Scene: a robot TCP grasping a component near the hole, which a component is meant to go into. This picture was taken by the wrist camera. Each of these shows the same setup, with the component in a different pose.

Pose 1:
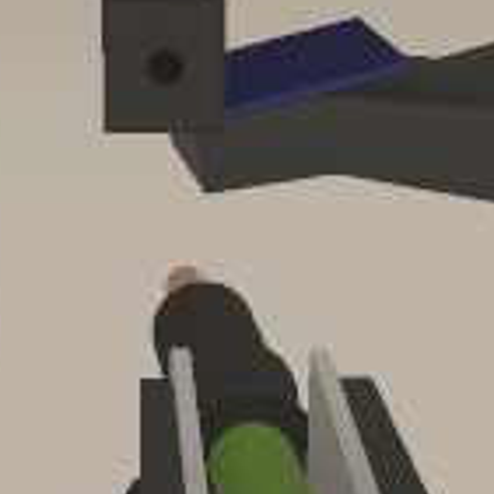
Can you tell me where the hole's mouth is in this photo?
(165, 67)
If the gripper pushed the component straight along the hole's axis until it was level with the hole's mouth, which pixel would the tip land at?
(167, 97)
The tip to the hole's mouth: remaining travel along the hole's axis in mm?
60.9 mm

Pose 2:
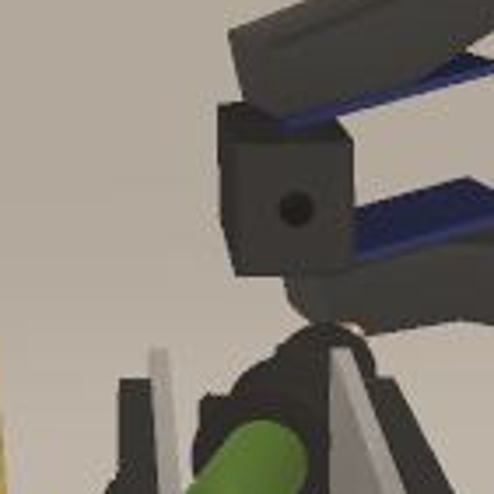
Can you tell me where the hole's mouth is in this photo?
(296, 209)
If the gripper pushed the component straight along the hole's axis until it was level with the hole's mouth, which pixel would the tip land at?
(285, 211)
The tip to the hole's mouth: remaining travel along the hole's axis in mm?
Can't tell exactly when looking along the axis: roughly 46 to 70 mm. A side view would help.

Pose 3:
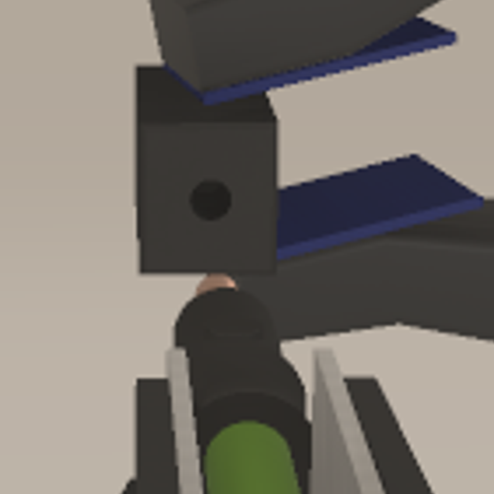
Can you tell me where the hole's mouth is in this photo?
(210, 200)
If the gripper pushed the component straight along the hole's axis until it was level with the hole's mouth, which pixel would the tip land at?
(201, 211)
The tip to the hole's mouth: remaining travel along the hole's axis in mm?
Can't tell exactly when looking along the axis: roughly 17 to 38 mm. A side view would help.

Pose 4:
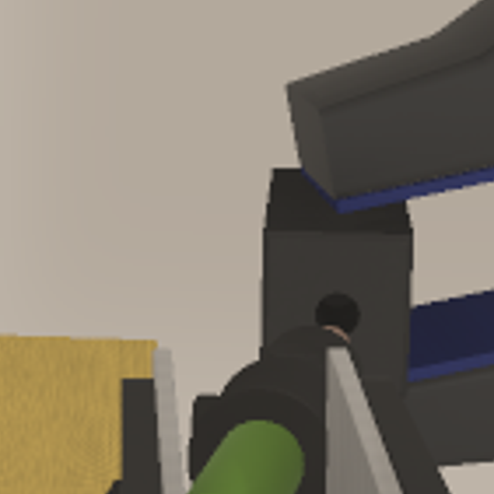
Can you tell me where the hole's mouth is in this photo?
(337, 314)
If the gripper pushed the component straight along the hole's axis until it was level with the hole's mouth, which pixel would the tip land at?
(328, 303)
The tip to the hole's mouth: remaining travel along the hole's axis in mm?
Can't tell exactly when looking along the axis: roughly 3 to 23 mm. A side view would help.

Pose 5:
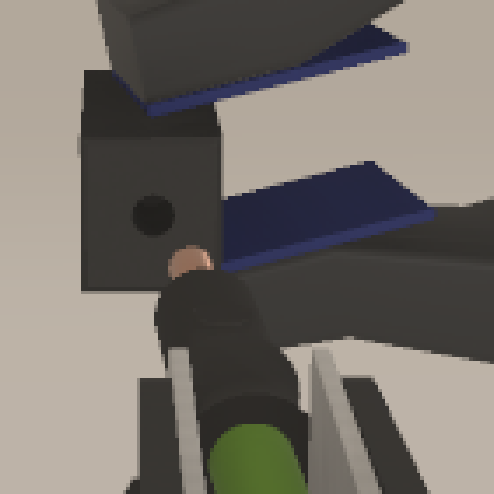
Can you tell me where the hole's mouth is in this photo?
(153, 215)
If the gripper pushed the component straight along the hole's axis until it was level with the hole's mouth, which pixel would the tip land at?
(180, 193)
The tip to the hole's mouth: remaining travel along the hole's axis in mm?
26.3 mm
